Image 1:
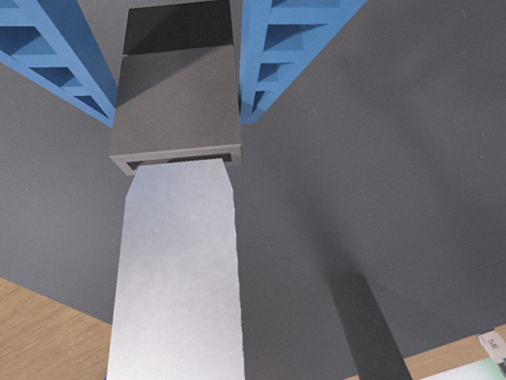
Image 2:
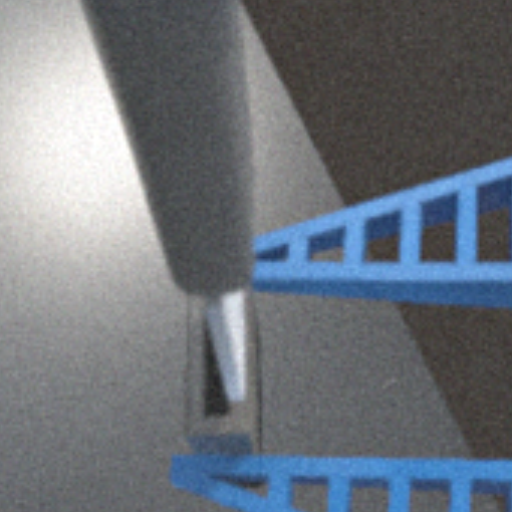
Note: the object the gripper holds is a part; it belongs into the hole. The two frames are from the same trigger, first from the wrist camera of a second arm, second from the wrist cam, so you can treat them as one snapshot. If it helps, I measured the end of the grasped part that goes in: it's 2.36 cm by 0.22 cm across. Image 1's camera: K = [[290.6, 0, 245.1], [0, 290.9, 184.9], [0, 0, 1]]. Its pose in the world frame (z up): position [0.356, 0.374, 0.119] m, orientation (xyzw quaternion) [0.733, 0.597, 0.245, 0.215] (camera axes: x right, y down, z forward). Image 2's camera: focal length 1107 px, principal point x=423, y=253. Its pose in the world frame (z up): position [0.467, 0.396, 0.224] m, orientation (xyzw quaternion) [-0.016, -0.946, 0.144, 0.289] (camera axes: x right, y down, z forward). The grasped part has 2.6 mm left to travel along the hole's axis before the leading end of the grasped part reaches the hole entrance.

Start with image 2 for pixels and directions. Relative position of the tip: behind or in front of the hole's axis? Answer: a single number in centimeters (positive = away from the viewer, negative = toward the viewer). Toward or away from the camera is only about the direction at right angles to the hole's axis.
-0.2
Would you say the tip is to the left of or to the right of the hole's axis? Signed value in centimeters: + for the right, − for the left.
0.3
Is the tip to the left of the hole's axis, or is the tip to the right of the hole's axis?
right
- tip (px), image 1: x=180, y=163
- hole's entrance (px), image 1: x=180, y=161
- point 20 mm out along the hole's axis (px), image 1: x=178, y=240
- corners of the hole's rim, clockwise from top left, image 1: x=125, y=162, x=230, y=152, x=232, y=161, x=132, y=170
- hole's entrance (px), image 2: x=217, y=340
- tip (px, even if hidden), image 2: x=239, y=341
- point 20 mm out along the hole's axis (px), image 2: x=206, y=301
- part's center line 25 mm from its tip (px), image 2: x=229, y=290
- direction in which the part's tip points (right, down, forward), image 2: [-0.10, 0.36, 0.93]
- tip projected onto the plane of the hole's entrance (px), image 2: x=240, y=345
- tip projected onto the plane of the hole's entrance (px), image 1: x=181, y=153
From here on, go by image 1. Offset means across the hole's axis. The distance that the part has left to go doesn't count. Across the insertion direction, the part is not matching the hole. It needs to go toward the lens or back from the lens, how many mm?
Back from the lens, 4 mm.
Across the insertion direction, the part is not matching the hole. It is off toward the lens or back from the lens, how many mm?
Toward the lens, 4 mm.
